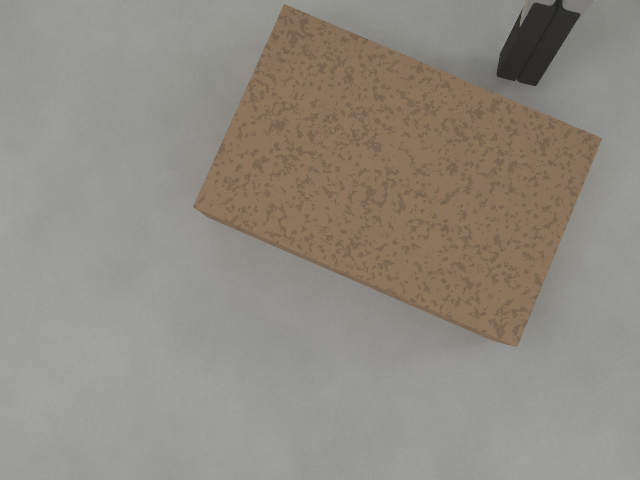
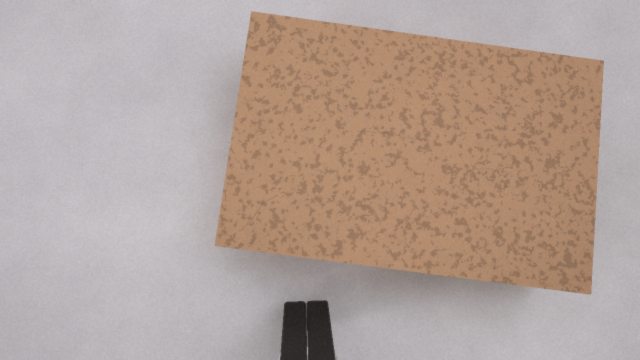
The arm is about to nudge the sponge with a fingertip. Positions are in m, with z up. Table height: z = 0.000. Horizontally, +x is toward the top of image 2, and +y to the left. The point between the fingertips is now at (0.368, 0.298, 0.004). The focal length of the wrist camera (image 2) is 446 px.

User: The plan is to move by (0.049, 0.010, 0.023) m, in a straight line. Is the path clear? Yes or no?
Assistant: No

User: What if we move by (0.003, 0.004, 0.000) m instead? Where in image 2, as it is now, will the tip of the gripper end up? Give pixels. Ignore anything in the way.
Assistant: (292, 304)

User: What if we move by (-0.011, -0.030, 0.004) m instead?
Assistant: (408, 356)
